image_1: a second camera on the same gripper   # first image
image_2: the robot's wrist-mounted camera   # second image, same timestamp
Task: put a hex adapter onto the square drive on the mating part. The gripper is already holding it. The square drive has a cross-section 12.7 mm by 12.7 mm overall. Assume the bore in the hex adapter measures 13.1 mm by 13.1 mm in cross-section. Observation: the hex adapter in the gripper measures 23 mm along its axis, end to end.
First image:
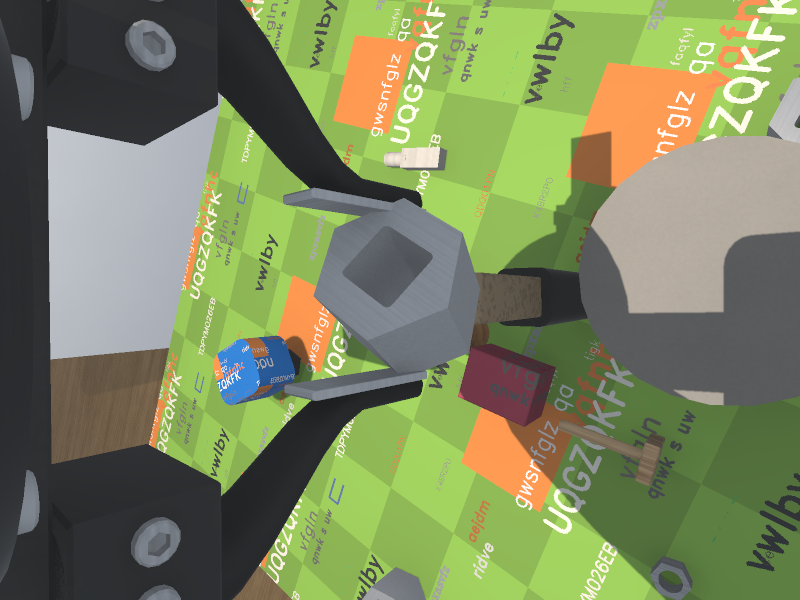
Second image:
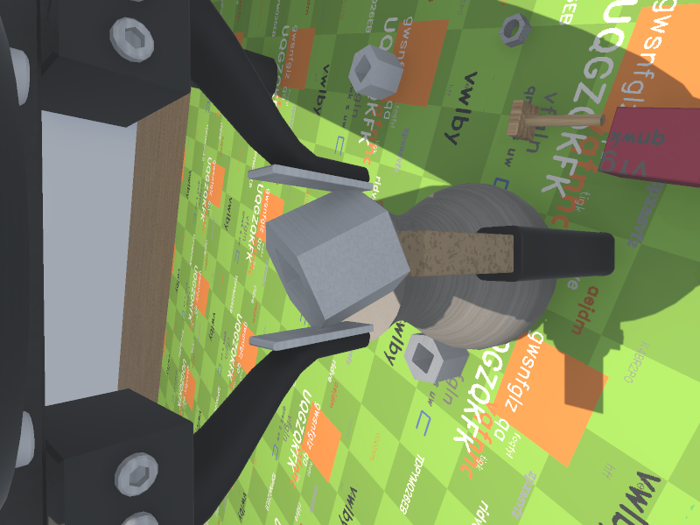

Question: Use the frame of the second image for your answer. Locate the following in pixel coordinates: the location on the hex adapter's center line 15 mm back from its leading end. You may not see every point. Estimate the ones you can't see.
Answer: (323, 265)
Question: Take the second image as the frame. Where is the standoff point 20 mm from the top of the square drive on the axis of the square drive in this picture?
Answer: (351, 253)
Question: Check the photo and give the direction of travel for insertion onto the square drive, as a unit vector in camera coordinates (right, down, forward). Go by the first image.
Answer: [0.56, -0.01, 0.83]
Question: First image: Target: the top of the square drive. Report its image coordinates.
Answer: (458, 298)
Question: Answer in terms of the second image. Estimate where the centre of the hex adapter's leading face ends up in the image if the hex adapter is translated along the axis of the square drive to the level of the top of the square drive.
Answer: (413, 240)
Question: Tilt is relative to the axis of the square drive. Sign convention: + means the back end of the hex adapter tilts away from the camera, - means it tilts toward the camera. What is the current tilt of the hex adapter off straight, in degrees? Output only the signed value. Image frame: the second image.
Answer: +15
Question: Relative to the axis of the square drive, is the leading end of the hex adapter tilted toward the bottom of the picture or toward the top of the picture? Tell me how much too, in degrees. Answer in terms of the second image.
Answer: up, 27 degrees
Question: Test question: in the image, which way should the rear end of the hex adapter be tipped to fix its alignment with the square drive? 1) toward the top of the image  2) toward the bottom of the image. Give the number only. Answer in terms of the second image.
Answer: 1
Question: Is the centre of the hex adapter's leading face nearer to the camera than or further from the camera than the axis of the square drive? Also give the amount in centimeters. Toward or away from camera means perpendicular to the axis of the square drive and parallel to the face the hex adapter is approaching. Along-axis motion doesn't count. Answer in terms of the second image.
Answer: nearer, 0.2 cm
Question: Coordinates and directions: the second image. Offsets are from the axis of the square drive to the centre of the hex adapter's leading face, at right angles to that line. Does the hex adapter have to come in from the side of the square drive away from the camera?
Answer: No
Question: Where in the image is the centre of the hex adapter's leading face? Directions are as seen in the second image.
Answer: (373, 238)
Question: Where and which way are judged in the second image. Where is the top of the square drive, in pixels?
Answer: (406, 253)
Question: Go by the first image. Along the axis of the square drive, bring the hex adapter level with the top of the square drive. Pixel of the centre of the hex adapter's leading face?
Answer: (449, 313)
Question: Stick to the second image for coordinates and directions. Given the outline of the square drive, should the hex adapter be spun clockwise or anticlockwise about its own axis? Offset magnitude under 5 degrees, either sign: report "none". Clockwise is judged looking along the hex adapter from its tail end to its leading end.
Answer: anticlockwise
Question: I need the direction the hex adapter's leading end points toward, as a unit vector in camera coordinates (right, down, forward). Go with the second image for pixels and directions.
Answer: [0.83, -0.44, 0.34]
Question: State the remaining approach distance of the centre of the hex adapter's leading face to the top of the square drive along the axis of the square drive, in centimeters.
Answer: 1.5 cm
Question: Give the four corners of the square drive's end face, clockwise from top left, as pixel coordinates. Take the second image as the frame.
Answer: (391, 231), (424, 229), (424, 276), (391, 275)
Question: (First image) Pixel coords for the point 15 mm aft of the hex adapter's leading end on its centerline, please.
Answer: (399, 285)
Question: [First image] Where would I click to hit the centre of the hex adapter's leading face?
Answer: (417, 315)
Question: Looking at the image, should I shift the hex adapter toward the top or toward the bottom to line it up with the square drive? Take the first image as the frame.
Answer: Shift it toward the top of the image.
